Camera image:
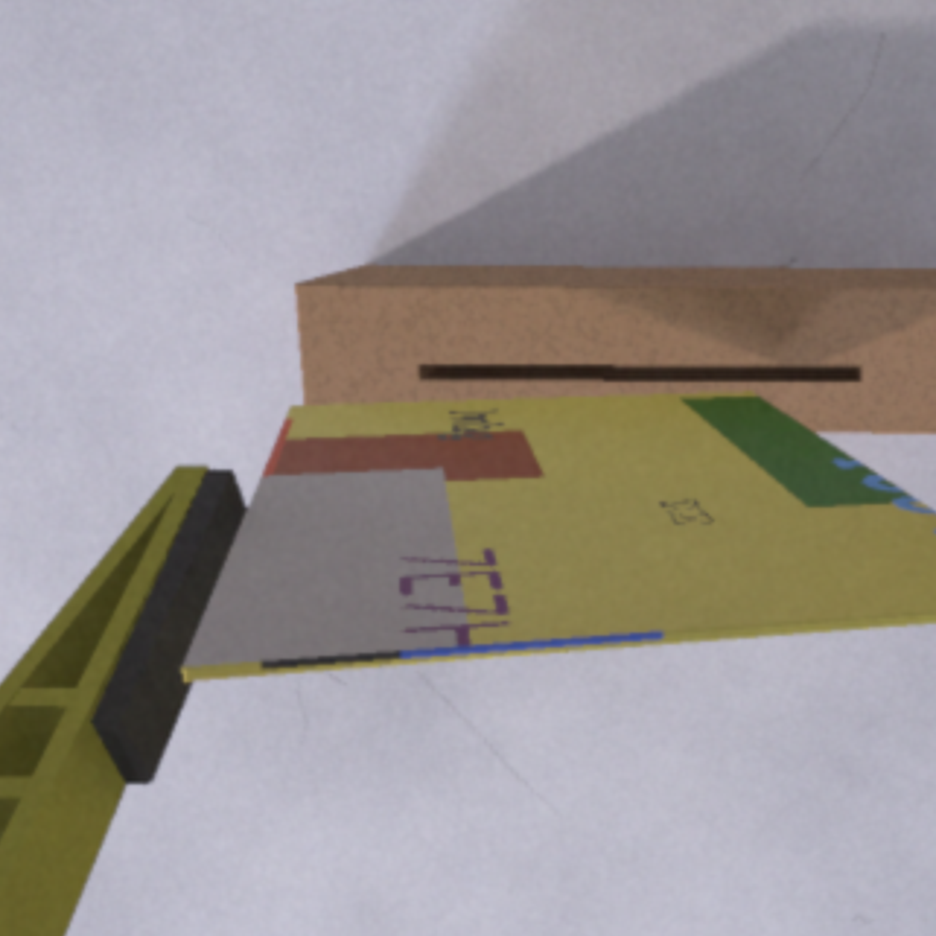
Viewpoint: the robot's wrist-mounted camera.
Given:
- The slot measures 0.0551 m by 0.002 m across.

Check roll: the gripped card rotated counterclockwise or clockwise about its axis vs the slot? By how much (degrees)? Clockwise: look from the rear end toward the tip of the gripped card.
0°
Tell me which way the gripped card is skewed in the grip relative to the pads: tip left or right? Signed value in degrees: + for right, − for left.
-16
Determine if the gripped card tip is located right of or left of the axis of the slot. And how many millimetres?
Left, 12.8 mm
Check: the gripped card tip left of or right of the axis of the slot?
Left
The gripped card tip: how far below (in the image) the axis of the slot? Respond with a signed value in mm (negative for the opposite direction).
2.0
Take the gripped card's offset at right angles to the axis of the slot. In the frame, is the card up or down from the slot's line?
It's down from the line in the frame.
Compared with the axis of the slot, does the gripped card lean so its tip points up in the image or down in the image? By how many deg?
Up, 1°
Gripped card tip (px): (530, 401)
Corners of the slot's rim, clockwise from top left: (421, 364), (859, 366), (859, 382), (422, 380)
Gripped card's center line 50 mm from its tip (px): (585, 499)
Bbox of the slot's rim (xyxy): [421, 364, 859, 382]
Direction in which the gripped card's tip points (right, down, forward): [-0.25, -0.26, 0.93]
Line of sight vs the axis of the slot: 9°
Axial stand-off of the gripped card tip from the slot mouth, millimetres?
Hard to tell when looking along the axis: probably 4 to 22 mm. A look from the side would settle it.
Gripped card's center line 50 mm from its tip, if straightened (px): (455, 498)
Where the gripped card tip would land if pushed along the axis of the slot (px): (539, 390)
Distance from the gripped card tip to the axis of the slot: 13.0 mm
